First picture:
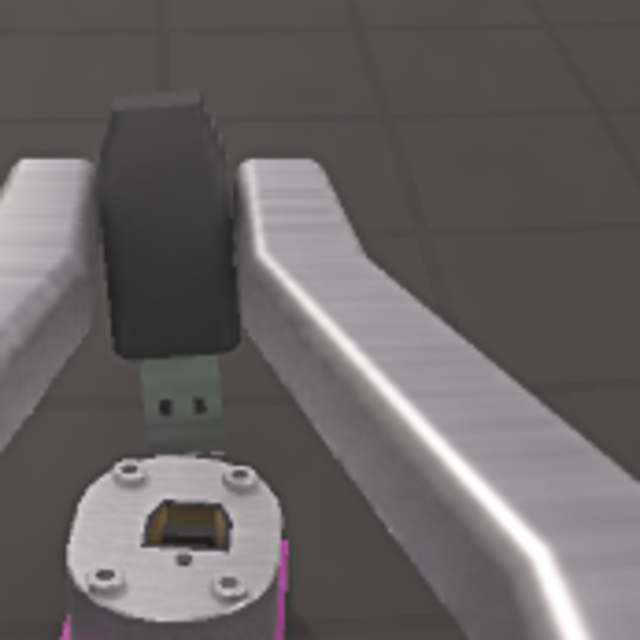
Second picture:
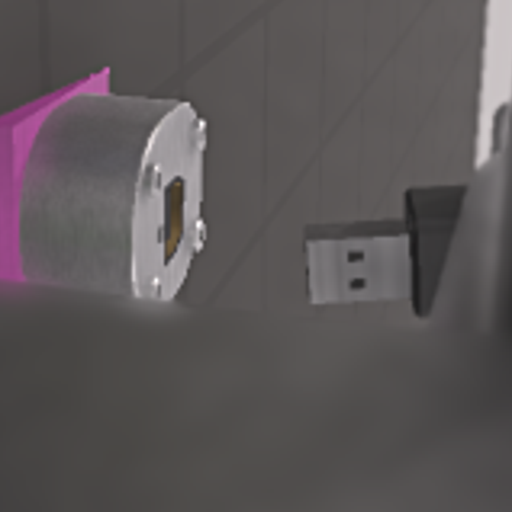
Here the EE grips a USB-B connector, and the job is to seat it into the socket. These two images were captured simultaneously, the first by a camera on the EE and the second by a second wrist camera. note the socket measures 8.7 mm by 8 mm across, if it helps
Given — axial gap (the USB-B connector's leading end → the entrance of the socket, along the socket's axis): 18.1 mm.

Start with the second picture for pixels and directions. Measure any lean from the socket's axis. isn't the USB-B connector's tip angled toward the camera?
yes
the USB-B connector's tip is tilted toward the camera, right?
yes
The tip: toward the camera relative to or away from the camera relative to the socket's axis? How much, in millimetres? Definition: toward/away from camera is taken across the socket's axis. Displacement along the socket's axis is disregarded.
toward, 7.9 mm
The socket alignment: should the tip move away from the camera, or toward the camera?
away
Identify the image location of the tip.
(305, 259)
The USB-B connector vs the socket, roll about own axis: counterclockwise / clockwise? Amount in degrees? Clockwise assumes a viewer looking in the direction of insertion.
counterclockwise, 6°
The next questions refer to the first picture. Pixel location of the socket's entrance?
(188, 525)
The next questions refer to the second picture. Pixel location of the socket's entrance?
(174, 216)
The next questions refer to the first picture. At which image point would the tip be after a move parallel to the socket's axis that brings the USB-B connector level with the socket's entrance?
(186, 570)
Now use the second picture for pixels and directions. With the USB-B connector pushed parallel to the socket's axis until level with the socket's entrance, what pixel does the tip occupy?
(155, 242)
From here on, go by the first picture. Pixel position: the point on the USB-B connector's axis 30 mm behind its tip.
(163, 172)
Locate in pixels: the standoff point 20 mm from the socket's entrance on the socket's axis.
(190, 385)
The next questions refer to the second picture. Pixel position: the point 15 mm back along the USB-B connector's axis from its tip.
(434, 251)
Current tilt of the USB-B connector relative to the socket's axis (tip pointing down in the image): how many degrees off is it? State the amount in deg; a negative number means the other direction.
+9
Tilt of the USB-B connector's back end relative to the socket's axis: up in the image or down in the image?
up
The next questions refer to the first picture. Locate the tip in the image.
(187, 442)
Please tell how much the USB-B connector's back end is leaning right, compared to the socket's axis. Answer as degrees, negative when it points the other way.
-5
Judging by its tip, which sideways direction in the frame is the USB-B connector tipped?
Right
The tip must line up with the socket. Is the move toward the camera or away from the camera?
away
